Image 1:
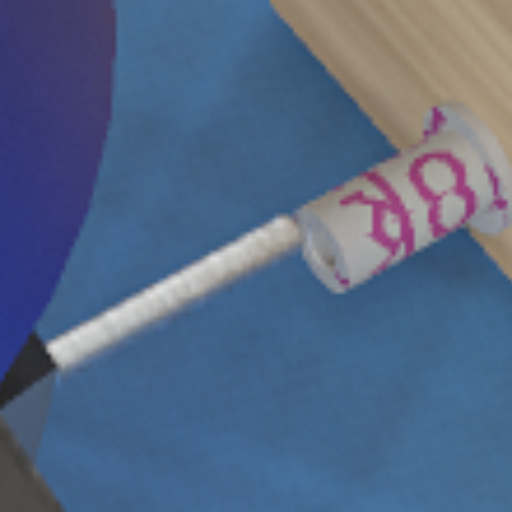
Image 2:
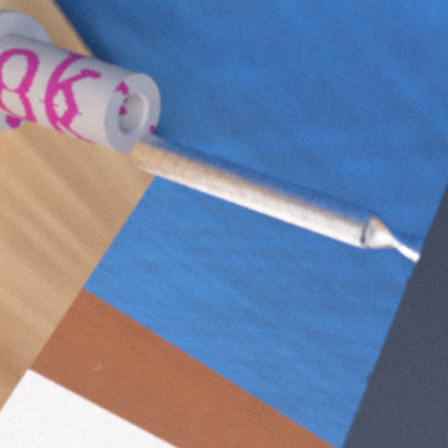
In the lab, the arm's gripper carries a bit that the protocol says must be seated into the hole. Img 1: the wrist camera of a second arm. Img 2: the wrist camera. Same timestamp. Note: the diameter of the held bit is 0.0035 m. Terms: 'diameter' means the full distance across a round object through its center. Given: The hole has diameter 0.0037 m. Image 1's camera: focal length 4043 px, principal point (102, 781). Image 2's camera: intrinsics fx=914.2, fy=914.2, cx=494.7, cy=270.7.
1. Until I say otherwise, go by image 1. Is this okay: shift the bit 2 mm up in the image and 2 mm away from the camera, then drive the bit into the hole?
Not yet. That move goes the wrong way. Shift the bit 2 mm down in the image and 2 mm away from the camera. Then guide it straight in.
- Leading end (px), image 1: (294, 231)
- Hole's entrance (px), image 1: (321, 250)
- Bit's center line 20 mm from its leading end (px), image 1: (91, 342)
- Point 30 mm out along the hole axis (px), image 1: (16, 418)
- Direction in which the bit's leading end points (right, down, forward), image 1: [0.83, -0.48, 0.28]
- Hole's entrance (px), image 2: (133, 114)
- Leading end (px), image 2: (141, 150)
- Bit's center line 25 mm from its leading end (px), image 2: (377, 232)
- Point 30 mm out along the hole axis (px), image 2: (420, 209)
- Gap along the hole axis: 2 mm
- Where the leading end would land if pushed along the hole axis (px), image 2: (123, 144)
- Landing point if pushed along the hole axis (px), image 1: (314, 220)
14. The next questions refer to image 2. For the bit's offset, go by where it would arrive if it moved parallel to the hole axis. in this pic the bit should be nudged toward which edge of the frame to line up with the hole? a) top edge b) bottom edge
a
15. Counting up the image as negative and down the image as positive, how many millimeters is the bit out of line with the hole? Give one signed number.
+3 mm
